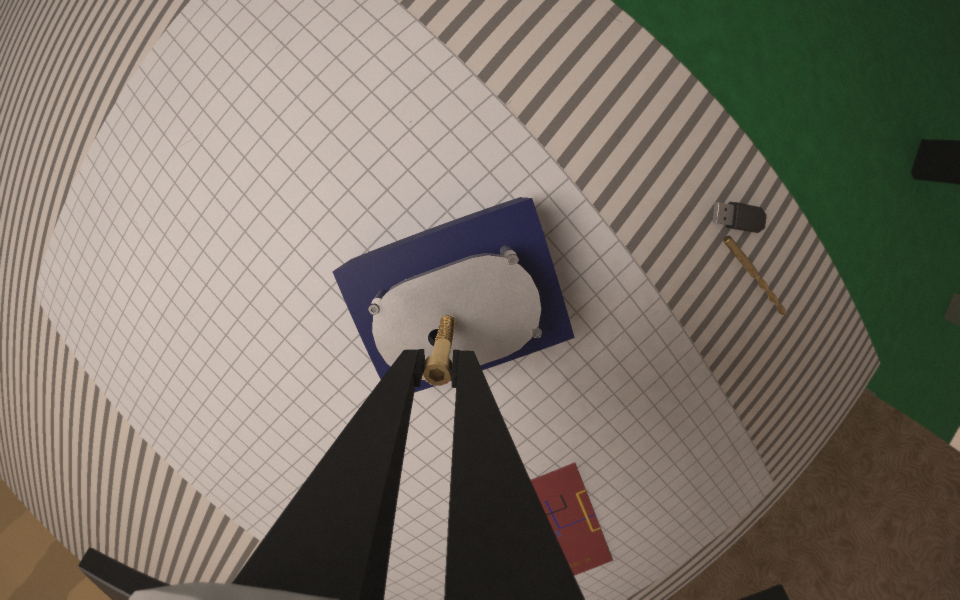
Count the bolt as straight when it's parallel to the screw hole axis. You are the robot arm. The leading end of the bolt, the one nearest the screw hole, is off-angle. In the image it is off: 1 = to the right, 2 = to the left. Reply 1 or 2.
1

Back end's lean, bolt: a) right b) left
b

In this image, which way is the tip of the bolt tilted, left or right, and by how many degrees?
Right, 4 degrees

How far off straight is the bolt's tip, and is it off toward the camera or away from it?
11°, toward the camera

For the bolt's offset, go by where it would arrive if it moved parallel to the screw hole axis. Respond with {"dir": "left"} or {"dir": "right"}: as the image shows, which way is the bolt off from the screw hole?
{"dir": "right"}

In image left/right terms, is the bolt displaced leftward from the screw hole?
No

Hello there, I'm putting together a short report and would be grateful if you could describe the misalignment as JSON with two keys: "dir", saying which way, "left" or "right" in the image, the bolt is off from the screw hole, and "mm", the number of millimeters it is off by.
{"dir": "right", "mm": 3.4}

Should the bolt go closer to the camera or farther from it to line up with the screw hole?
Farther

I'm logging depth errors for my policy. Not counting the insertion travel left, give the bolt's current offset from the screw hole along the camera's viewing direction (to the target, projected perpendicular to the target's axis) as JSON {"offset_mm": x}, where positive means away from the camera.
{"offset_mm": -7.5}

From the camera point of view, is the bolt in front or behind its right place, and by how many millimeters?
In front, 7.5 mm
